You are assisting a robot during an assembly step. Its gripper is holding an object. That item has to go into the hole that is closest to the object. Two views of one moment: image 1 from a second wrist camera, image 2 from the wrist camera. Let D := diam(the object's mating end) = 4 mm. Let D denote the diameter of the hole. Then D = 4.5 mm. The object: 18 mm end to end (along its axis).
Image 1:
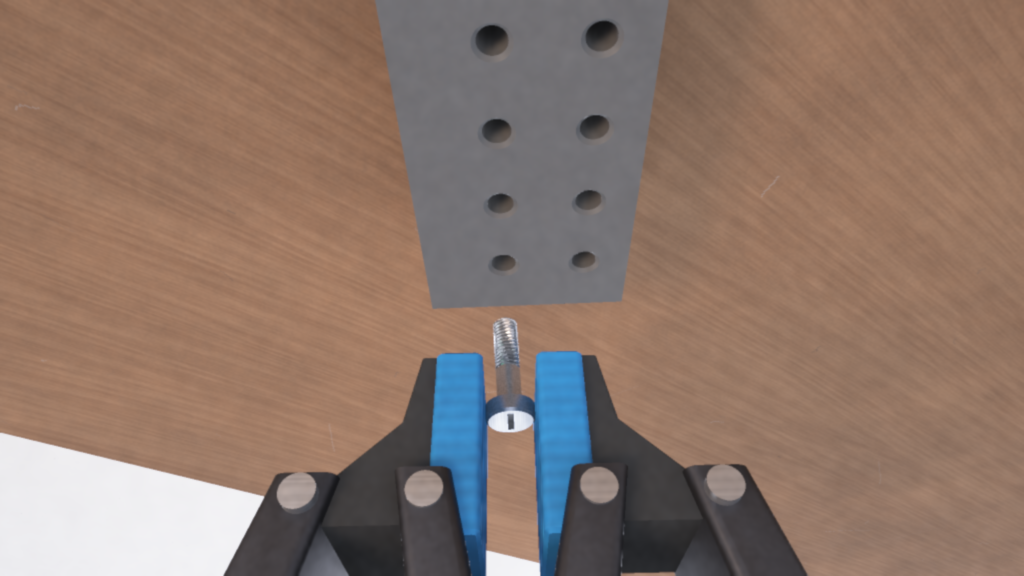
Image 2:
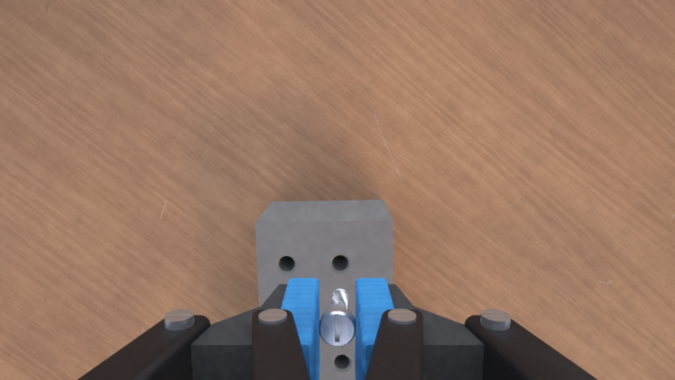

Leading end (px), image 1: x=504, y=324
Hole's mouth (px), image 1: x=503, y=265
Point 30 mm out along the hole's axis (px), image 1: x=507, y=407
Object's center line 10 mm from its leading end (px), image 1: x=508, y=375
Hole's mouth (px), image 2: x=340, y=263
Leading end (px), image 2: x=340, y=296
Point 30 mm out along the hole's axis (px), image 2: x=339, y=311
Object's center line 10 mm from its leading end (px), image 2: x=338, y=313
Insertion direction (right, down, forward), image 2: [0.01, -0.17, 0.99]
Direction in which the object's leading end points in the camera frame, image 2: [0.04, -0.14, 0.99]
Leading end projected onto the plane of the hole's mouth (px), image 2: x=340, y=273
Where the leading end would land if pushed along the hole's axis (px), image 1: x=502, y=255
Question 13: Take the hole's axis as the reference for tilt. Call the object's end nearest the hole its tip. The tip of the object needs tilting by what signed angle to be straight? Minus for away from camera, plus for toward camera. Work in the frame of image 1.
-1.6°
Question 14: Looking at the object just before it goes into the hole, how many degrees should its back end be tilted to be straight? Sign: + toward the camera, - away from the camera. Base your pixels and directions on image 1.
+1.6°
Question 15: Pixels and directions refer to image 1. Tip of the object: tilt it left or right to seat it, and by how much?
Right by 1.5°
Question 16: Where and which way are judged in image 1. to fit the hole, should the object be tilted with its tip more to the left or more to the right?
right
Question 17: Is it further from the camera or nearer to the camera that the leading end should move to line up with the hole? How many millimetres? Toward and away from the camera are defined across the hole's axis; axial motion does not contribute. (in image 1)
3 mm further
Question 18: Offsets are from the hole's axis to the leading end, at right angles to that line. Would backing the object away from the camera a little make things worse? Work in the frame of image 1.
No
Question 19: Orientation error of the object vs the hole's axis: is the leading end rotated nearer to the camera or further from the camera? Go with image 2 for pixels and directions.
Further
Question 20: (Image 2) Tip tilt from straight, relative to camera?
1.6° away from the camera.
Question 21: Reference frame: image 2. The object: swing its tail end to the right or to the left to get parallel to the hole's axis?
Right
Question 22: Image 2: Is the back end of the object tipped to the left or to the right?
left
